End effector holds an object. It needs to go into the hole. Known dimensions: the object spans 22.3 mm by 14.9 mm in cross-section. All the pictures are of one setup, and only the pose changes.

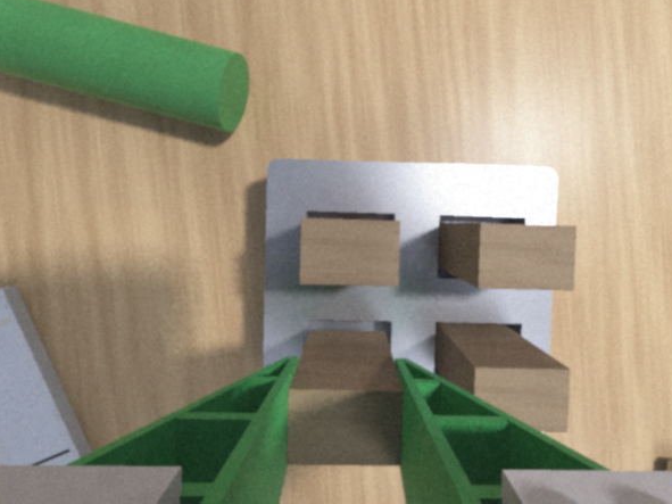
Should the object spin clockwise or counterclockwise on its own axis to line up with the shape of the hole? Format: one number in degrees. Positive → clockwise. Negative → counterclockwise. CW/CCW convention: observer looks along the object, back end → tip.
0
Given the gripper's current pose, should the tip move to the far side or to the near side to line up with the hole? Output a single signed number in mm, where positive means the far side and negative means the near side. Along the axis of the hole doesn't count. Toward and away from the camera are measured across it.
0.0
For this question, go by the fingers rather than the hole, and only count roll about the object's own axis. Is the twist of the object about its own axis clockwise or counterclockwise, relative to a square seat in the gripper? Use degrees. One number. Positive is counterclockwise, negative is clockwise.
0
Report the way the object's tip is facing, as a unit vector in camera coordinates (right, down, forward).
[-0.03, -0.03, 1.00]

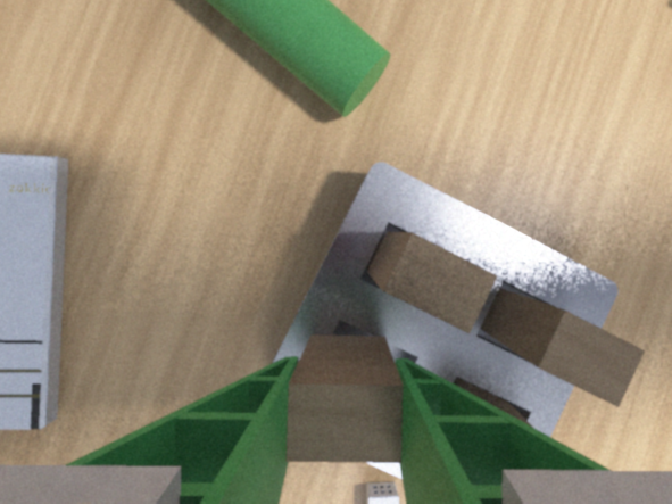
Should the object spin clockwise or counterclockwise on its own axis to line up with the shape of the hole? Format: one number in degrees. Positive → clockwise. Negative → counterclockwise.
+25
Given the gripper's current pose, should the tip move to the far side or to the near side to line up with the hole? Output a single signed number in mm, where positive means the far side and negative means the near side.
+3.5
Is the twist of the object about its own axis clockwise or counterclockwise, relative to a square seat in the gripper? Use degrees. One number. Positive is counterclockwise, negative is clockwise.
0
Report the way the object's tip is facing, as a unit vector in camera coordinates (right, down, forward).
[-0.02, 0.04, 1.00]

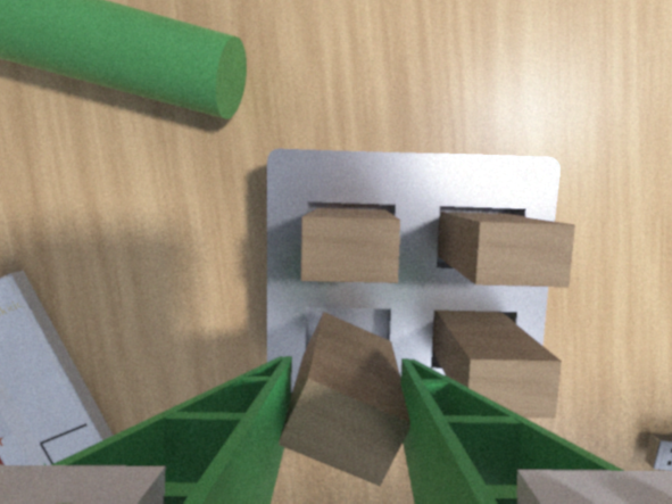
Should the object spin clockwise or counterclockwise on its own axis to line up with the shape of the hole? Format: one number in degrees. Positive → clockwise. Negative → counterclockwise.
-23
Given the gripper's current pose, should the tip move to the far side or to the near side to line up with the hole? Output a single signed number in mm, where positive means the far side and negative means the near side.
-0.3
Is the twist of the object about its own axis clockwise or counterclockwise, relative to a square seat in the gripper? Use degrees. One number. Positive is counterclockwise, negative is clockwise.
-23
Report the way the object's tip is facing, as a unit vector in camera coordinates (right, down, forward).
[-0.02, -0.12, 0.99]

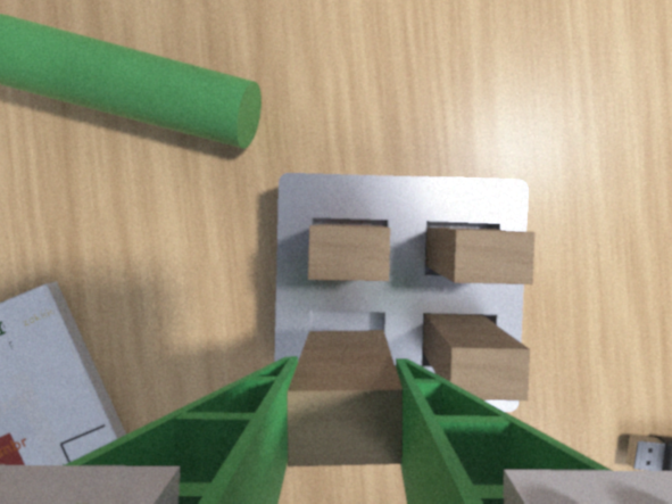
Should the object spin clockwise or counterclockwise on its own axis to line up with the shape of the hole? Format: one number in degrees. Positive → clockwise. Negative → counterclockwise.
+2
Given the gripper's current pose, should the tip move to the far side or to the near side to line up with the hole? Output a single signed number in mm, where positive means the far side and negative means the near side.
+1.9
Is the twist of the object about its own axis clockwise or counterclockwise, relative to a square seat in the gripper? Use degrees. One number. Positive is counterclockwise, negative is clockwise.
+2
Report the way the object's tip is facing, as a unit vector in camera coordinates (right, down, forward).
[-0.03, -0.03, 1.00]

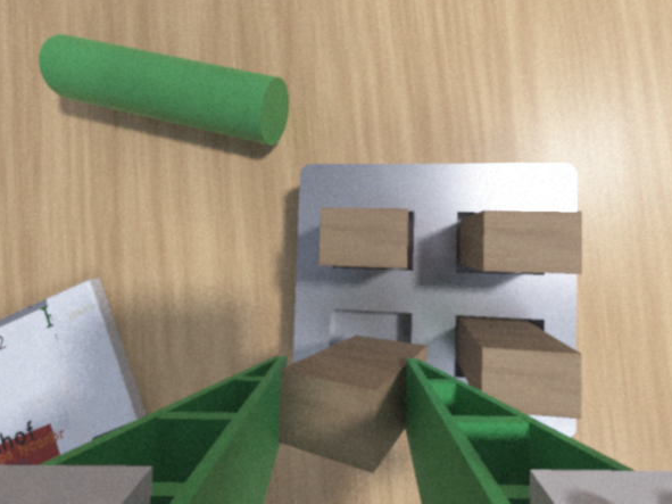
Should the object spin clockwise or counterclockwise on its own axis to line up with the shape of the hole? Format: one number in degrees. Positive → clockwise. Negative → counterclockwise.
0
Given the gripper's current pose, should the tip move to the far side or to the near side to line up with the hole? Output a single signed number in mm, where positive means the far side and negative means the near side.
-2.5
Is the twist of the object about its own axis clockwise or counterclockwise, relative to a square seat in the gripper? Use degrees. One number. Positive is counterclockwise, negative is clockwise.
-1
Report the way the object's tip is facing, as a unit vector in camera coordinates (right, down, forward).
[0.43, 0.07, 0.90]

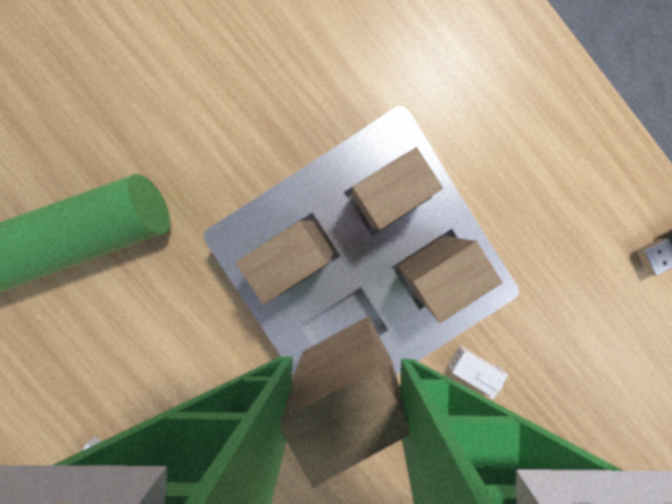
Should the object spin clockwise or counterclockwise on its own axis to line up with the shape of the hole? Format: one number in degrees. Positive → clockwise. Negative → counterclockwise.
-4
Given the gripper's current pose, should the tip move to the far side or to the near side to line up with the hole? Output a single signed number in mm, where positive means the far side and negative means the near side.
-0.1
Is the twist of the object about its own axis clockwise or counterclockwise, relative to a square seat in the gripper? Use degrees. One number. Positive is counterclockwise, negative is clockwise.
+30
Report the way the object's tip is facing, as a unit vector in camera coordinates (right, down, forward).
[-0.03, -0.03, 1.00]
